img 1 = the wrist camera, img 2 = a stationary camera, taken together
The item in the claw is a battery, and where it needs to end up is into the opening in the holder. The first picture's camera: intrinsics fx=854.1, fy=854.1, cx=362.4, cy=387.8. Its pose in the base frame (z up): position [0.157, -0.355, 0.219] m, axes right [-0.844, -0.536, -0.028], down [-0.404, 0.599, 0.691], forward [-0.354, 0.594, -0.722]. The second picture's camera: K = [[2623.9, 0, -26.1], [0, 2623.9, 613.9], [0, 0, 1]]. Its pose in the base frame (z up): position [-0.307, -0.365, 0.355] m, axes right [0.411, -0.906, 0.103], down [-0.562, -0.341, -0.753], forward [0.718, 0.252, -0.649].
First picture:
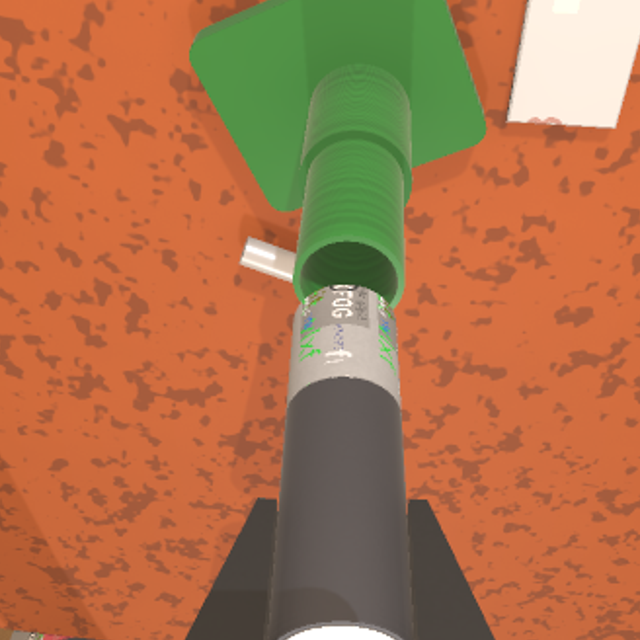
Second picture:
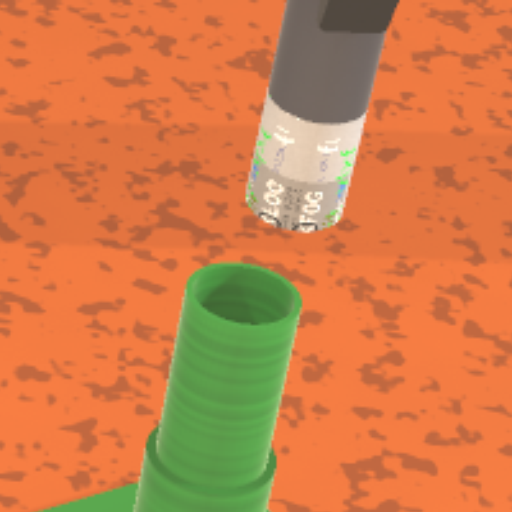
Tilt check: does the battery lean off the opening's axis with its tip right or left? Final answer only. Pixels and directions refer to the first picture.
left

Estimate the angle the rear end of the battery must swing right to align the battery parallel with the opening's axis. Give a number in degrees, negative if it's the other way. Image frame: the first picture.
-2.0

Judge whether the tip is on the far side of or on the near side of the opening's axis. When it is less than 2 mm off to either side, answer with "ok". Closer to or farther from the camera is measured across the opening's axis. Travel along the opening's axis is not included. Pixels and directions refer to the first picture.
near side

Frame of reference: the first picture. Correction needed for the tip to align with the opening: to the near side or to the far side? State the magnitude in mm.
6 mm to the far side

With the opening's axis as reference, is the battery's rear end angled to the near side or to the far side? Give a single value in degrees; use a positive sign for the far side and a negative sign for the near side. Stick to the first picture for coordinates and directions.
-0.1

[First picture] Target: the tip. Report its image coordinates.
(344, 324)

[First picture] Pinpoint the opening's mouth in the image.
(348, 282)

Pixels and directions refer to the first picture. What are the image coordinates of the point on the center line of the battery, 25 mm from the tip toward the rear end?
(343, 426)

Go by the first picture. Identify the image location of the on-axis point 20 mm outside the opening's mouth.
(344, 348)

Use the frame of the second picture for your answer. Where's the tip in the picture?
(293, 204)

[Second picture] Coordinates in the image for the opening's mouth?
(243, 294)

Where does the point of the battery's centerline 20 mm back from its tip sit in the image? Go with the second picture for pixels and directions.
(314, 112)

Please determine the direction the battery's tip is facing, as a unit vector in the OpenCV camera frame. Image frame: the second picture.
[-0.11, 0.73, 0.67]

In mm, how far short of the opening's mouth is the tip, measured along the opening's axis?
20 mm

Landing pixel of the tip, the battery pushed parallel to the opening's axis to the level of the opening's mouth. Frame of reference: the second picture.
(274, 295)

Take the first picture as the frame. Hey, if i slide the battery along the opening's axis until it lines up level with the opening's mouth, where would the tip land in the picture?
(349, 258)

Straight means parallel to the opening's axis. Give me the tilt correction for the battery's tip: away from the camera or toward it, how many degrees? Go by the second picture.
Toward the camera, 1.9°
